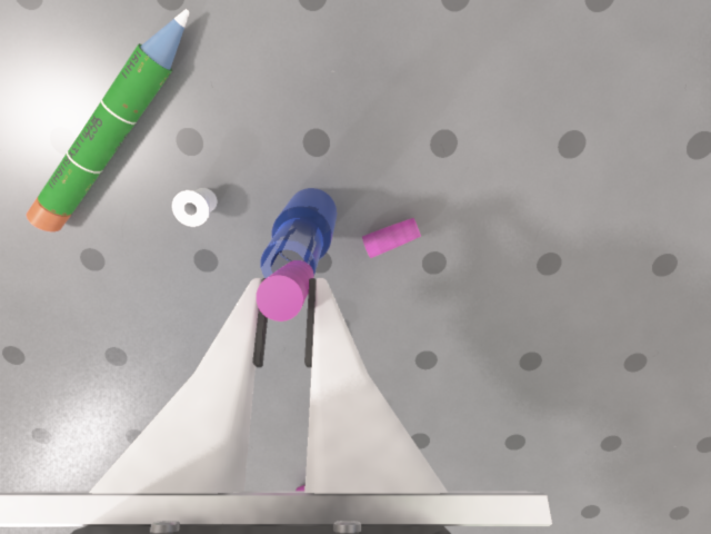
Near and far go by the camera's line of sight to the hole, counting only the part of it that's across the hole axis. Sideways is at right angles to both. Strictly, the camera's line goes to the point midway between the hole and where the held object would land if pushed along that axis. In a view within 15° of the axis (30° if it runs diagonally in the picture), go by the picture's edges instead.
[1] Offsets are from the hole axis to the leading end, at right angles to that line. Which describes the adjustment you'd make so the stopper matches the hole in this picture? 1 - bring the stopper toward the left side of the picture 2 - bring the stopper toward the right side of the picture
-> 1
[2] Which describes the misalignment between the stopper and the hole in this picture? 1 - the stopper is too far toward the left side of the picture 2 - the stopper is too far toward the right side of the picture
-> 2
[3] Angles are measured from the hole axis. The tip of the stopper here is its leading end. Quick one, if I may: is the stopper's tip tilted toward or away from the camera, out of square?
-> Away
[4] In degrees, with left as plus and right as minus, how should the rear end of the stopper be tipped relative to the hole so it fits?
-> -5°
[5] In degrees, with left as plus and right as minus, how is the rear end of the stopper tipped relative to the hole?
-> +5°
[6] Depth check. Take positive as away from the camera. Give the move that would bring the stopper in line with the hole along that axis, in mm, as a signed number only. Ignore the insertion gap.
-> +1.9
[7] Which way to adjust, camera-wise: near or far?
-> Far.
